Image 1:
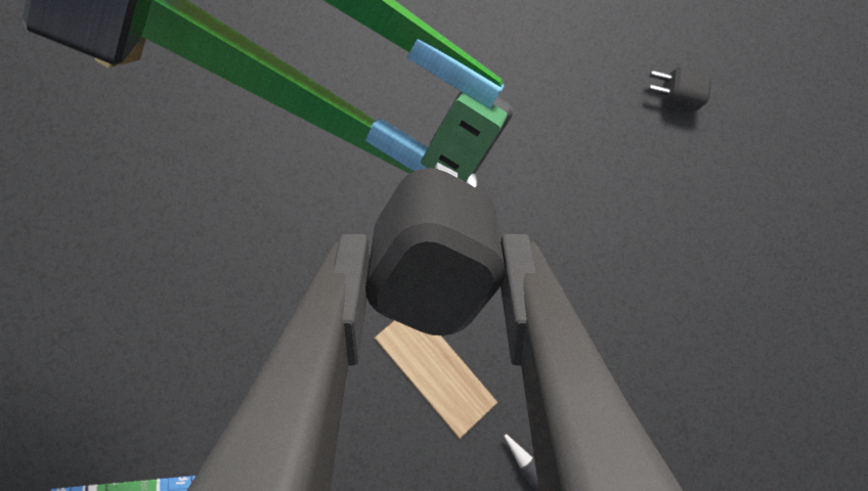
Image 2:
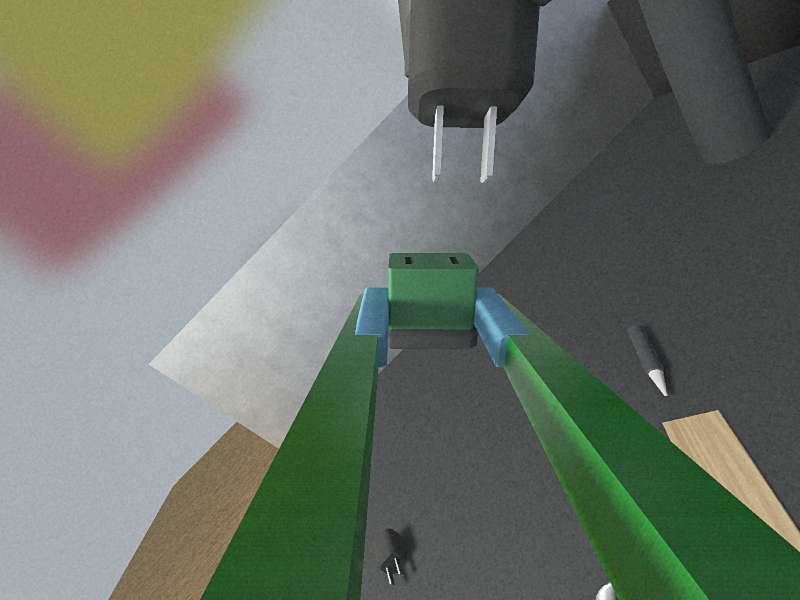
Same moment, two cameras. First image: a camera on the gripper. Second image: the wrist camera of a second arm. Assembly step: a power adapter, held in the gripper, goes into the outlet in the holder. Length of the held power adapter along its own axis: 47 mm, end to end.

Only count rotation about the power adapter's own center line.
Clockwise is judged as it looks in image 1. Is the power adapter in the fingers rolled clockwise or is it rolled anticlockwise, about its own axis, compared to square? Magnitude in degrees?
30° clockwise
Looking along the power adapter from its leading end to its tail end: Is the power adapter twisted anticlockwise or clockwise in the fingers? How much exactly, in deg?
30° anticlockwise
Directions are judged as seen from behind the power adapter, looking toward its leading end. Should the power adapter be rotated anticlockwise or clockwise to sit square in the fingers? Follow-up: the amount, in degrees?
30° anticlockwise
